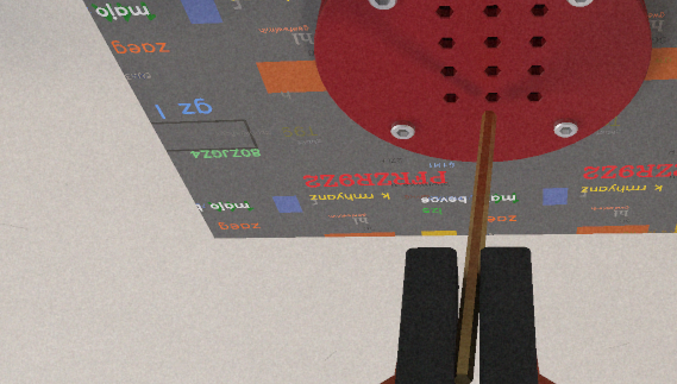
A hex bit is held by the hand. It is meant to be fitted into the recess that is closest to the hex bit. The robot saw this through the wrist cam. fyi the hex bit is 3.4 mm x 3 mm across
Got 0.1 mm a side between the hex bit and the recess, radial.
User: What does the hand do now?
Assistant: Swing the hex bit's back end 4 degrees right and 16 degrees to the far side, pivoting on its tip. Move the hex bit 0.8 mm right. Then guide it straight in.

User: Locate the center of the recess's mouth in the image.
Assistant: (492, 98)

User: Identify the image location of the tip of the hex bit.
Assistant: (489, 115)

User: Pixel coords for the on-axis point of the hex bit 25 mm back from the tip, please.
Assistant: (482, 186)

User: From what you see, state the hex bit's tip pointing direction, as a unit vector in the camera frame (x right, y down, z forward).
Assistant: [0.07, -0.58, 0.81]

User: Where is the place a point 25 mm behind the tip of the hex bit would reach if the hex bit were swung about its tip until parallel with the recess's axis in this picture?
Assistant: (490, 208)

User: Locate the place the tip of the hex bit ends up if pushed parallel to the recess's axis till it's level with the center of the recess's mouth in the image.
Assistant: (489, 97)

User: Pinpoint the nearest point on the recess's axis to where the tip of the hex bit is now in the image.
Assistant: (493, 115)

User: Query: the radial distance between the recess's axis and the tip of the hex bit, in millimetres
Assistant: 0.8
